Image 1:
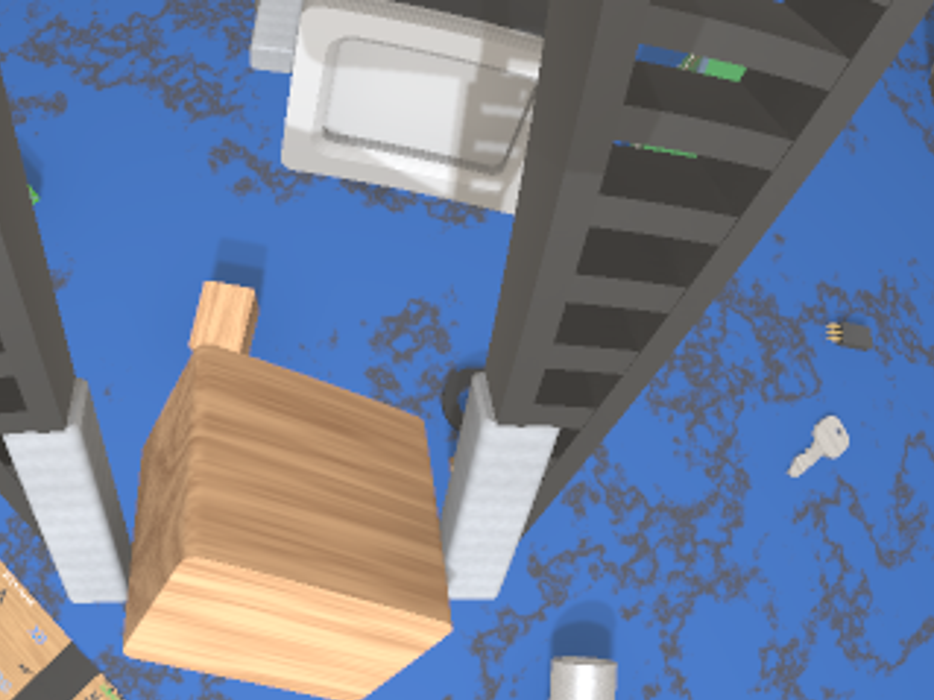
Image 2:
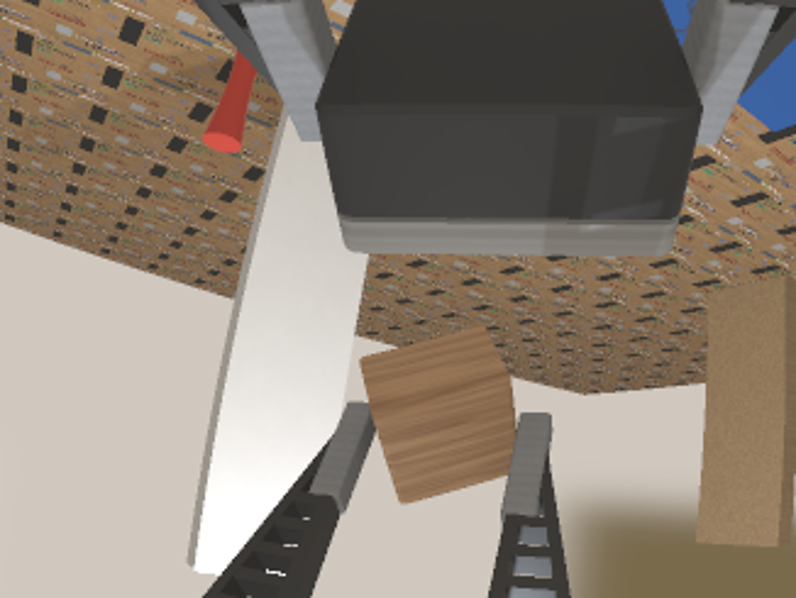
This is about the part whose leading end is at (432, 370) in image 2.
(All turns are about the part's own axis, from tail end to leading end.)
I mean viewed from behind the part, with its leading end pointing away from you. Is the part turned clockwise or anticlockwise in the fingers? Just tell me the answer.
clockwise
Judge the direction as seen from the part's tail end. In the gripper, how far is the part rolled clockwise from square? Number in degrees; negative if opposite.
26.5
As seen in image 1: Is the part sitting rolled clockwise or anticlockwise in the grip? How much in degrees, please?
26.5° clockwise
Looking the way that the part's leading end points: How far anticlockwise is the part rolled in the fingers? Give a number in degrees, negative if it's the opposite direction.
-26.5
